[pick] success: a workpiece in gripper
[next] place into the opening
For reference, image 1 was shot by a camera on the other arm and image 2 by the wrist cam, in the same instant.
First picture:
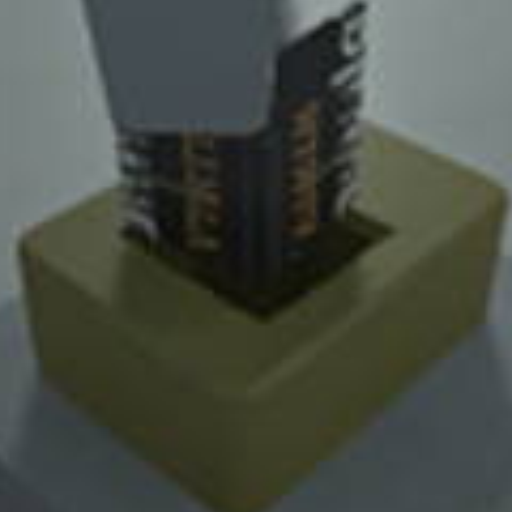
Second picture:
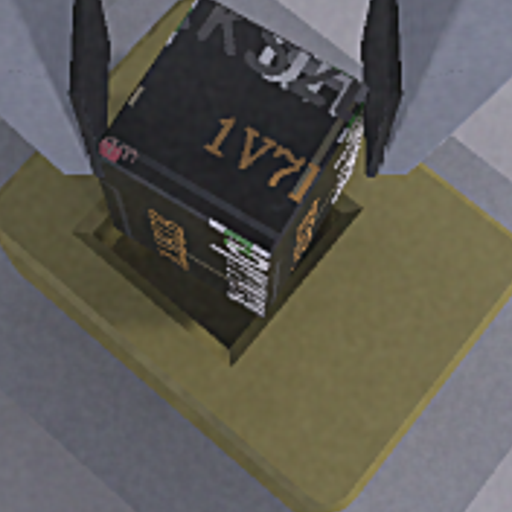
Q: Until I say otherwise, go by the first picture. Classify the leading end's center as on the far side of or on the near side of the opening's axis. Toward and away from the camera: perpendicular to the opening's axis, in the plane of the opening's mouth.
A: far side

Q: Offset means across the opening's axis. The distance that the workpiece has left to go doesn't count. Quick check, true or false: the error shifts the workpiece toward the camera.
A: False

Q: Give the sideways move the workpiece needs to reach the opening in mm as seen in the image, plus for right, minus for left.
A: +2.2 mm

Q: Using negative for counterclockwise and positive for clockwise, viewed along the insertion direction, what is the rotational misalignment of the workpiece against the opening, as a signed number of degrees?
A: -8.5°

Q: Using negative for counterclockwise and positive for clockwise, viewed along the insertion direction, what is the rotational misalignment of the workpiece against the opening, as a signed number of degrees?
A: -8.5°

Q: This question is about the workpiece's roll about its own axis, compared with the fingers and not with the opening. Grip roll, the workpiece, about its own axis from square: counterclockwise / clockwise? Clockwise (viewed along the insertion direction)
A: clockwise

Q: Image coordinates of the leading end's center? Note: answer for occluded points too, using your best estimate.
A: [243, 212]

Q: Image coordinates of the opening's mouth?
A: [258, 232]

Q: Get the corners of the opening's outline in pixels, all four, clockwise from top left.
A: [134, 233], [254, 165], [380, 231], [263, 313]

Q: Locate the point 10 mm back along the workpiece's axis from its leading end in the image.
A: [241, 155]

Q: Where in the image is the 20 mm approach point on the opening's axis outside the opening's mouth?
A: [261, 111]

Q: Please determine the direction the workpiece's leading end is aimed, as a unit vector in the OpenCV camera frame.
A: [-0.05, 0.79, 0.62]

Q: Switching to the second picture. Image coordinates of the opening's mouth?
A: [218, 220]

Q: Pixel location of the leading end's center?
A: [234, 201]

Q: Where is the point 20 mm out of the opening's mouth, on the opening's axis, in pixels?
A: [219, 182]

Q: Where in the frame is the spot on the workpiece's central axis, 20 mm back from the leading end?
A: [234, 155]

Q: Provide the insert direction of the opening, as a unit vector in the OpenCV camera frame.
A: [-0.02, 0.34, 0.94]

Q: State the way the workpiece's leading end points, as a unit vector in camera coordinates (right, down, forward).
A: [0.00, 0.37, 0.93]

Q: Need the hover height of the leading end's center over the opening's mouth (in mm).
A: 1.7

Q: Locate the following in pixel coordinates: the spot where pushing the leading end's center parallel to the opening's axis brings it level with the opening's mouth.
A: [233, 204]

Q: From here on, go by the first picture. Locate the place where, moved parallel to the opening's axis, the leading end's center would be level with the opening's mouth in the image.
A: [242, 222]

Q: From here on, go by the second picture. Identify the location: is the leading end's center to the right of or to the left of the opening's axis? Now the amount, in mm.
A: 2.2 mm right

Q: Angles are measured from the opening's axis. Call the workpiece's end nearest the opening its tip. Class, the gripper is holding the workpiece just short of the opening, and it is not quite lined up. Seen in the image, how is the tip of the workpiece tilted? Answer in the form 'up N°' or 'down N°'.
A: down 2.0°

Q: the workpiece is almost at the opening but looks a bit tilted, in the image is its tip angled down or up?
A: its tip is angled down.
